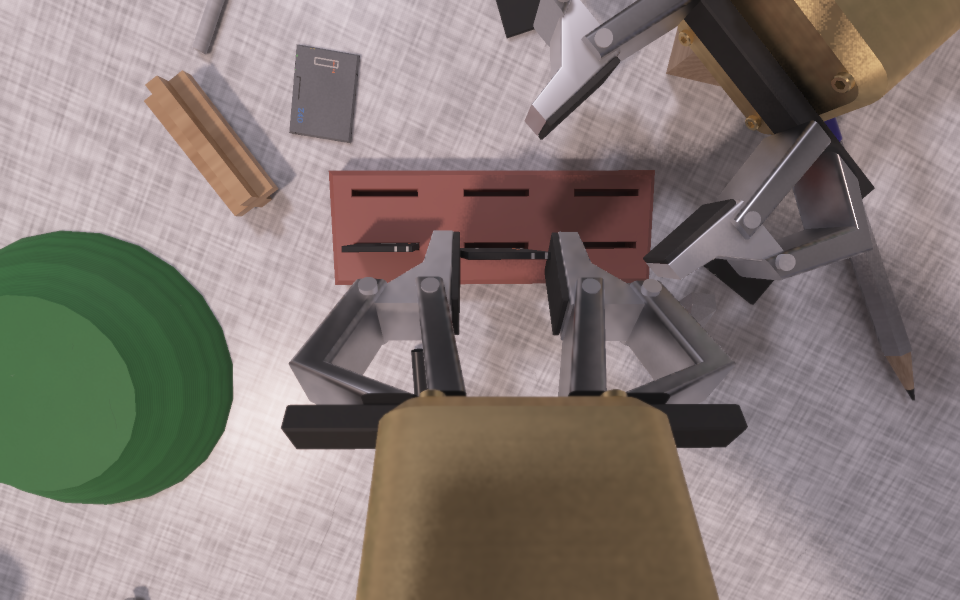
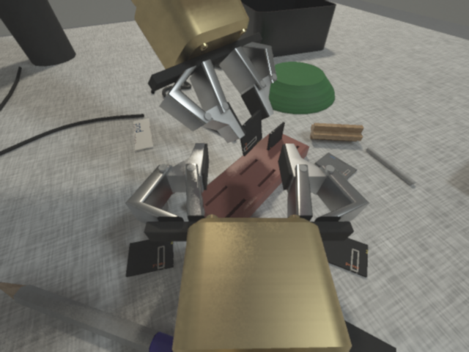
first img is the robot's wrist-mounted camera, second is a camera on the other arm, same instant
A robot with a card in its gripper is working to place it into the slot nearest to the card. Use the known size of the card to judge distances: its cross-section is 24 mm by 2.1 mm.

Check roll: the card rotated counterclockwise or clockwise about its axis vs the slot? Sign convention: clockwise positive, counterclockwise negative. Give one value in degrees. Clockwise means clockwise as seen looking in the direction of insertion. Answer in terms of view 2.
0.8
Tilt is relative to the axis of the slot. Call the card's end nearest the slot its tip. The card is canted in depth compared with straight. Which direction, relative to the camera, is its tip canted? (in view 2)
Away from the camera
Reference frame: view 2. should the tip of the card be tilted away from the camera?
no
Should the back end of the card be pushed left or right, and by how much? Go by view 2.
Right, 6.5°
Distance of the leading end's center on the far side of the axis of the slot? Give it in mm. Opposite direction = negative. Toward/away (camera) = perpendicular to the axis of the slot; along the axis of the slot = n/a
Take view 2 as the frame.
5.0
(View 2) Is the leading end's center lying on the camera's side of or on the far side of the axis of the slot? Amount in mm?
far side, 5.0 mm
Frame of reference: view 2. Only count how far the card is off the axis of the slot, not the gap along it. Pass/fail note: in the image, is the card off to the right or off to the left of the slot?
Off to the right
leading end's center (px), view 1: [483, 251]
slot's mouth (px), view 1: [496, 246]
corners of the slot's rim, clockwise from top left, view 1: [464, 242], [528, 242], [528, 249], [464, 249]
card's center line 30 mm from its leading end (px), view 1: [509, 255]
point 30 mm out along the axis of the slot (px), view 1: [502, 249]
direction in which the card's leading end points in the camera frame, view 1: [-0.23, -0.15, 0.96]
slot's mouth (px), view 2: [248, 166]
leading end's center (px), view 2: [252, 147]
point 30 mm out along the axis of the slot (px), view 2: [250, 141]
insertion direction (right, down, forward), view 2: [0.01, 0.65, 0.76]
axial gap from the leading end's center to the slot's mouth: 19.3 mm
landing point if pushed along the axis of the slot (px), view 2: [251, 162]
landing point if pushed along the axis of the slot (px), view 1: [482, 248]
